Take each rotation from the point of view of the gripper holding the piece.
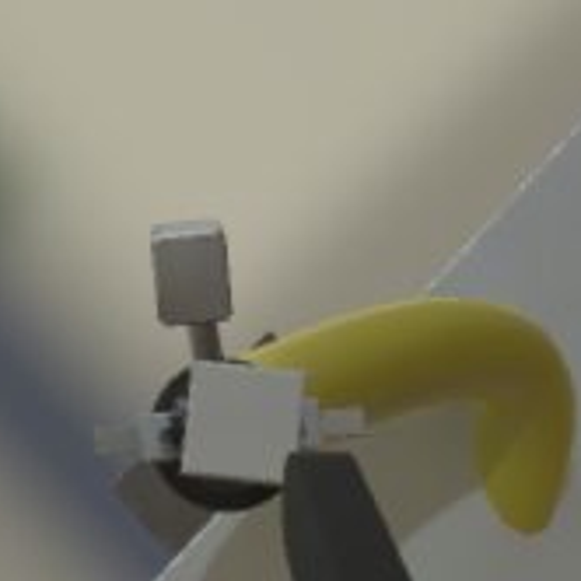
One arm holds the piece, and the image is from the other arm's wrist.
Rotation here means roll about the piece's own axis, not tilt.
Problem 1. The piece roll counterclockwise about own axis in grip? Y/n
yes
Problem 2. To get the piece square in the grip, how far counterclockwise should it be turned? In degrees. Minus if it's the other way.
-11
